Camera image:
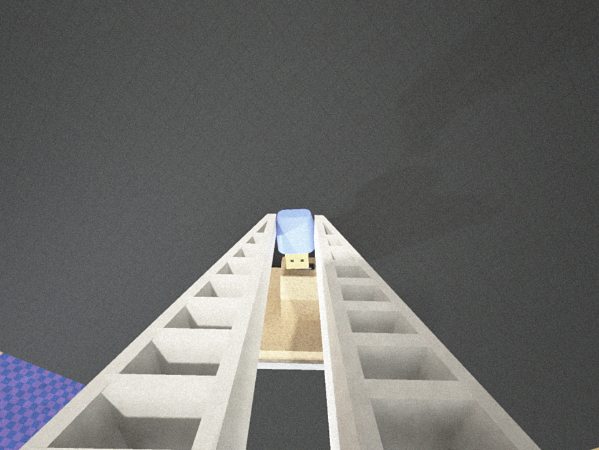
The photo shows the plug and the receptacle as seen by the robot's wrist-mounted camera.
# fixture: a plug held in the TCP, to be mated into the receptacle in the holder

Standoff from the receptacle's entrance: 7.3 mm
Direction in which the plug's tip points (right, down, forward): [0.05, 0.83, 0.56]
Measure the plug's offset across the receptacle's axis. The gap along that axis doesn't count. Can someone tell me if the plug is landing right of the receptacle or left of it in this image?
It's landing left of it.
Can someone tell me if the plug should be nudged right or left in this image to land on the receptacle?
It should be nudged right.
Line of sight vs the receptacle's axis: 51°
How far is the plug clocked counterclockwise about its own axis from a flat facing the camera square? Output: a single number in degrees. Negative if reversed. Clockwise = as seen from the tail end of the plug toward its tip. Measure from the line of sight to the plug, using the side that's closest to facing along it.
-3
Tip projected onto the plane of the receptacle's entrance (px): (297, 276)
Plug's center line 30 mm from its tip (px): (294, 219)
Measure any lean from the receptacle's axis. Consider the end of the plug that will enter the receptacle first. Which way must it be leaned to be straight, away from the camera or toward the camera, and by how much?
Toward the camera, 4°
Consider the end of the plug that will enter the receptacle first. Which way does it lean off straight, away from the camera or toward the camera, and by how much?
Away from the camera, 4°
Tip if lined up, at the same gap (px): (303, 256)
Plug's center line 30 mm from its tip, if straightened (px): (299, 217)
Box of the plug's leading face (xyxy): [286, 262, 308, 269]
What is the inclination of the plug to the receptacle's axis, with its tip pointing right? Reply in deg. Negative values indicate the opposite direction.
5
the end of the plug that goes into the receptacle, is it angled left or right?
right
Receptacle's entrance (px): (303, 266)
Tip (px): (297, 265)
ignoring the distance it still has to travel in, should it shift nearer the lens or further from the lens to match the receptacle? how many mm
further from the lens, 8.9 mm
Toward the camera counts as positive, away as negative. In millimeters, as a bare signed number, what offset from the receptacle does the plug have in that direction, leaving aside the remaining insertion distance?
8.9
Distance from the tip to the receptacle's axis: 9.5 mm
